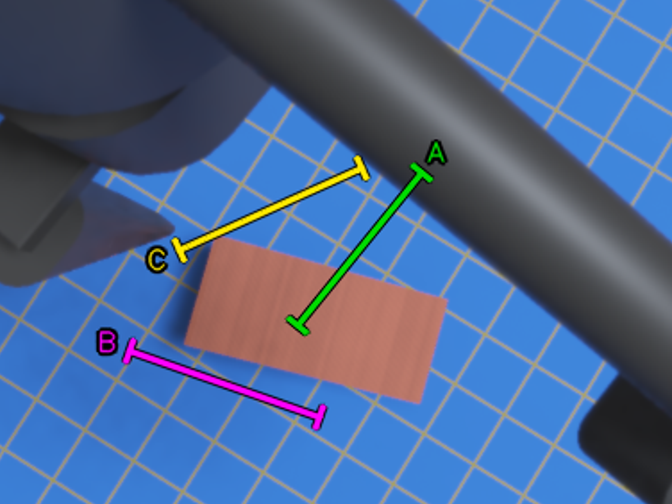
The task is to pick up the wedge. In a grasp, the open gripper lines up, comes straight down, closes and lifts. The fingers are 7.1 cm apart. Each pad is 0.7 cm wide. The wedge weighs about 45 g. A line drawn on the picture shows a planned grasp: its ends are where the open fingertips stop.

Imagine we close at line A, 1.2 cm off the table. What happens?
A finger hits the wedge on the way in.
